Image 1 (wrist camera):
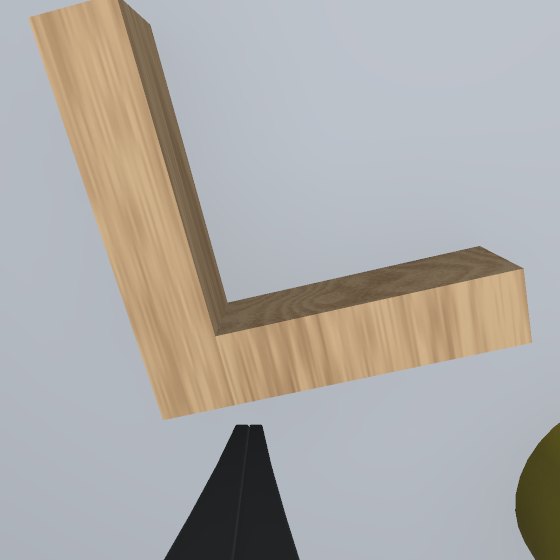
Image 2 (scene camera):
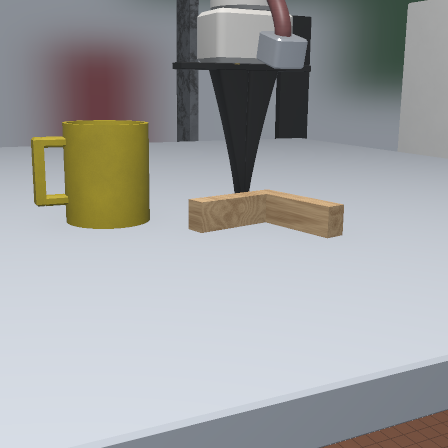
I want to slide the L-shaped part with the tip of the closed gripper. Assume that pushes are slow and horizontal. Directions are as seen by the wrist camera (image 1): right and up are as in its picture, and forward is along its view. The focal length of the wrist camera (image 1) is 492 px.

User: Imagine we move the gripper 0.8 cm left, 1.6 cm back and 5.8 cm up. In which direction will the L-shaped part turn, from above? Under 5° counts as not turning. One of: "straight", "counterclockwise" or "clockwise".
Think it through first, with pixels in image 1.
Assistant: The push goes from (249, 444) to (215, 233).
In image 1, it goes mostly up.
The center of mass is at (250, 266).
The push's line passes left of the center of mass.
Pushing up, left of the center of mass, turns it clockwise.
Answer: clockwise
